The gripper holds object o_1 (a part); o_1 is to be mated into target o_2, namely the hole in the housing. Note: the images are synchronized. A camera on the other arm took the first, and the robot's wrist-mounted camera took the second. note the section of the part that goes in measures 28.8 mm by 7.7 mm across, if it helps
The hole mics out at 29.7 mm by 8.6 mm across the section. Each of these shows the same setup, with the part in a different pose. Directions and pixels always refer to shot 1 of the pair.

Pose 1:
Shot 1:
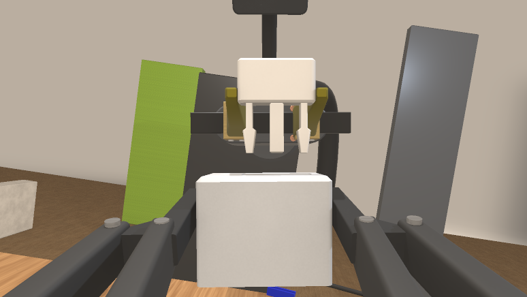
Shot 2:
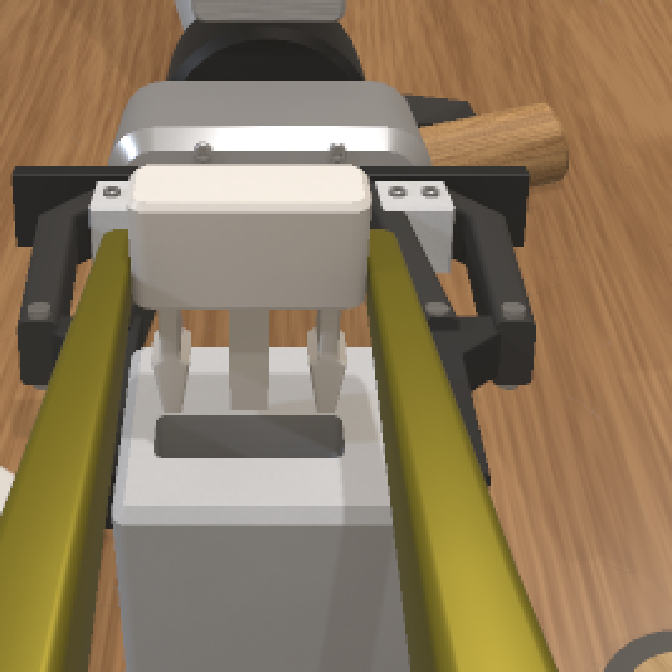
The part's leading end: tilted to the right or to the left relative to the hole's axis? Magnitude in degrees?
0 deg
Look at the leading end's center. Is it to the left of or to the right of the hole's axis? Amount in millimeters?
0 mm
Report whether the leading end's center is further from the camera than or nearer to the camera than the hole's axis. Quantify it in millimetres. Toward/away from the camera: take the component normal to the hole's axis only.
0 mm
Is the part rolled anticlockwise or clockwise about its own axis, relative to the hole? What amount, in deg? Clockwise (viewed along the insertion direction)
0 deg
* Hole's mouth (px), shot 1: [276, 174]

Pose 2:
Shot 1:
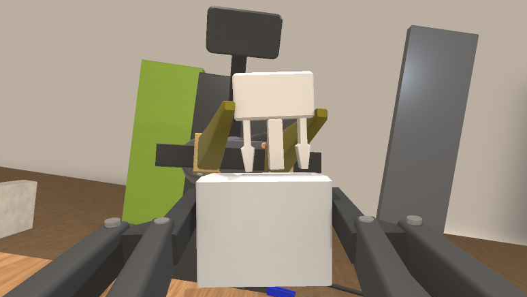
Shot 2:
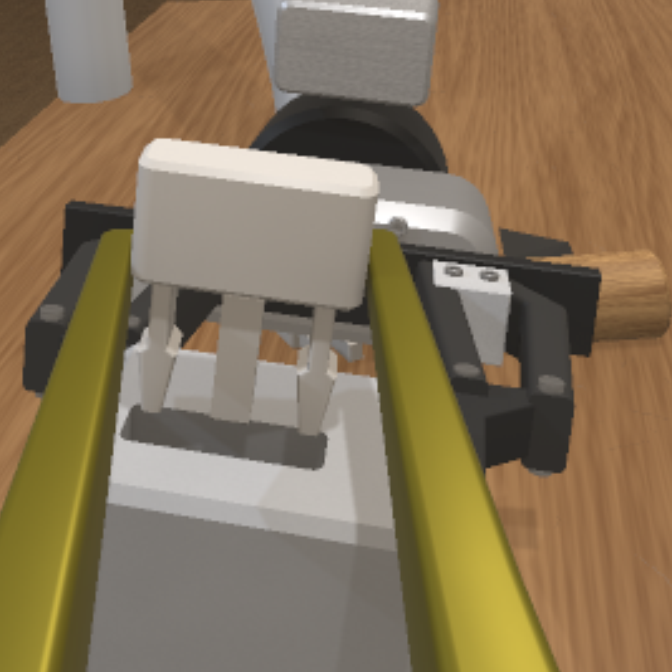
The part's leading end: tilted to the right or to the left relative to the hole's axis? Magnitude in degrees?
Right, 2 deg
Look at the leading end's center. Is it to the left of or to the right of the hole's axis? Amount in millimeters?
0 mm
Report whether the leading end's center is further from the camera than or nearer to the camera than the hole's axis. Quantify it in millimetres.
Nearer, 4 mm
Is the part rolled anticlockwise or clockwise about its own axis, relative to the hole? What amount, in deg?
Anticlockwise, 4 deg
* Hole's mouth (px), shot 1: [276, 174]
